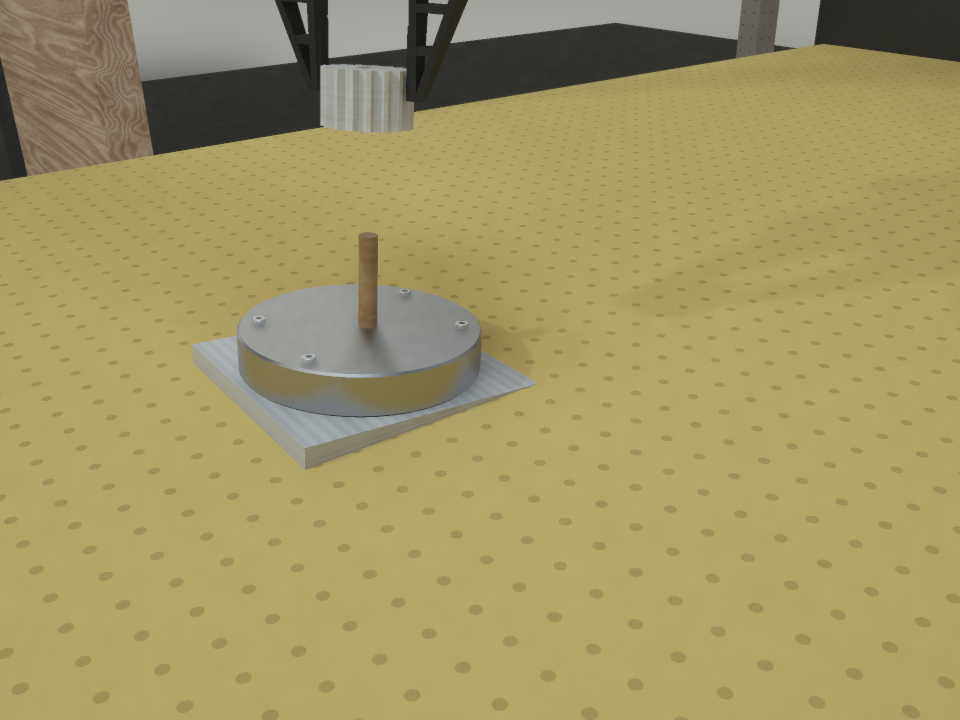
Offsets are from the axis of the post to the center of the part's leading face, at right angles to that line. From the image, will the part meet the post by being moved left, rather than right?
No

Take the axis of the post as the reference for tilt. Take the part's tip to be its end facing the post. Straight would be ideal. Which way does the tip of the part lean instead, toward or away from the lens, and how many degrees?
Toward the lens, 4°

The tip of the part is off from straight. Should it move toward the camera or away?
away
